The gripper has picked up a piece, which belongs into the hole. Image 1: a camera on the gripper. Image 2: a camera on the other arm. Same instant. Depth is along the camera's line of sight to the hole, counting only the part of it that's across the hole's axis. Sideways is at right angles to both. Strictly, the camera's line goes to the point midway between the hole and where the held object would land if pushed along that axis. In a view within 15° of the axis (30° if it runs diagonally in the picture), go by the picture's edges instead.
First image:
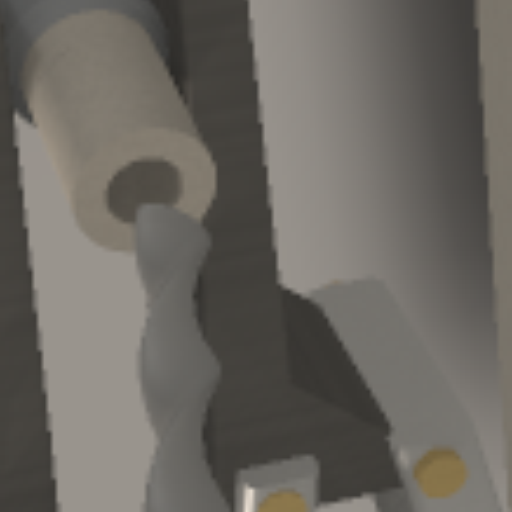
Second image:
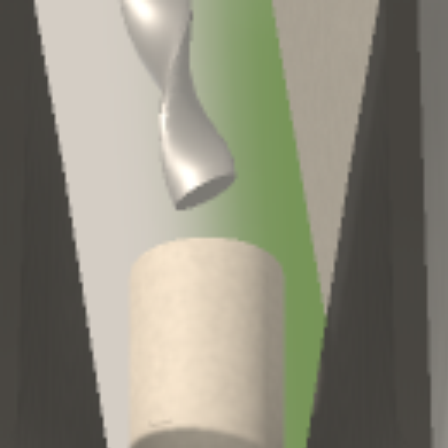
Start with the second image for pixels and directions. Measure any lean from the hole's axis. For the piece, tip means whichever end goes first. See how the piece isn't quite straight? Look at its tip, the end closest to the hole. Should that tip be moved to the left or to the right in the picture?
Left
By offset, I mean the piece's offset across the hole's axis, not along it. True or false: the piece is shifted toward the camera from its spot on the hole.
False
